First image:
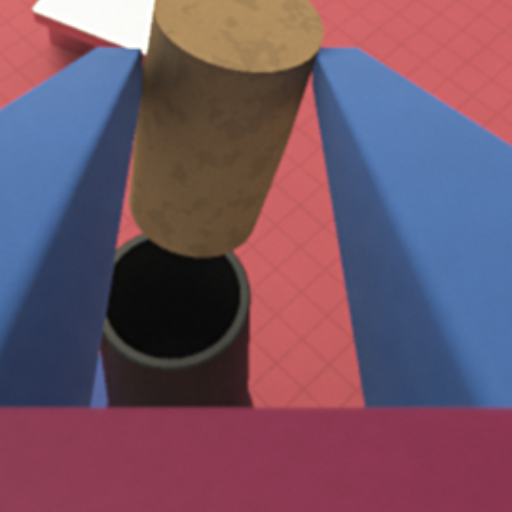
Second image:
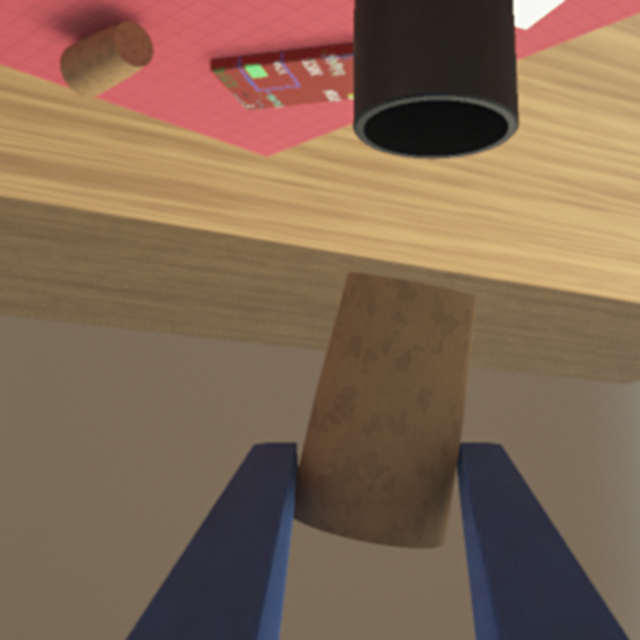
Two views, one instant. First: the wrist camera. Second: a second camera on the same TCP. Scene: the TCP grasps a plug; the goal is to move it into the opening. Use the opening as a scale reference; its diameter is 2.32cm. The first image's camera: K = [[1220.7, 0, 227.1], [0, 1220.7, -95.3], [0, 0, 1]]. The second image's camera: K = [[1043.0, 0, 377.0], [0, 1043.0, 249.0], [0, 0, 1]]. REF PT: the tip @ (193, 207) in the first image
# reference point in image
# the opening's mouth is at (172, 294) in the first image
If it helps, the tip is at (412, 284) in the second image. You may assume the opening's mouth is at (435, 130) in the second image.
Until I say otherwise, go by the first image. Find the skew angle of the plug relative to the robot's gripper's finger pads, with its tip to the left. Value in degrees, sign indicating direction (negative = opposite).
11
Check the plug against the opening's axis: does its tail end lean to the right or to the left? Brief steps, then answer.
Tip at (193, 207)
30 mm back along its center line: (229, 54)
If it were straight, that would be at (188, 83)
The difference has a component of 43.0 px to the right
At about 7.17 px/mm, that's 43.0 / 7.17 = 6.0 mm
Its tail end leans asin(6.0 / 30) = 12° that way, so its tip points to the left
Answer: right
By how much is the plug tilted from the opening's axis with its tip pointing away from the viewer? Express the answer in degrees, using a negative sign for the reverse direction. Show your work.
Tip at (193, 207)
30 mm back along its center line: (229, 54)
If it were straight, that would be at (188, 83)
The difference has a component of 32.0 px away from the viewer
At about 5.58 px/mm, that's 32.0 / 5.58 = 5.7 mm
Its tail end leans asin(5.7 / 30) = 11° that way, so its tip points toward the viewer
Answer: -11
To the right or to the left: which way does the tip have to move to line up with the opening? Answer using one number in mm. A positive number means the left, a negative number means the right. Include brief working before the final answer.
Tip at (193, 207), opening at (172, 294)
Gap along the axis ≈ 25.4 mm
Pushed straight in, it lands at (196, 292)
Its miss has a component of 23.8 px to the right
Scale that way ≈ 5.96 px/mm
Offset = 23.8 / 5.96 = 4.0 mm
Answer: 4.0
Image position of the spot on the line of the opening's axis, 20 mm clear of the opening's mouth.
(168, 228)
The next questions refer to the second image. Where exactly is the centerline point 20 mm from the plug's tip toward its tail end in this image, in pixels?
(387, 414)
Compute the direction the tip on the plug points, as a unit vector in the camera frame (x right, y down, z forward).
[0.19, -0.98, 0.07]
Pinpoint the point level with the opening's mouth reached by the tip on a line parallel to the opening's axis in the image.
(410, 130)
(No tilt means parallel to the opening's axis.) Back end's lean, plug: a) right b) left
b
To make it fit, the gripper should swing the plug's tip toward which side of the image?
Left
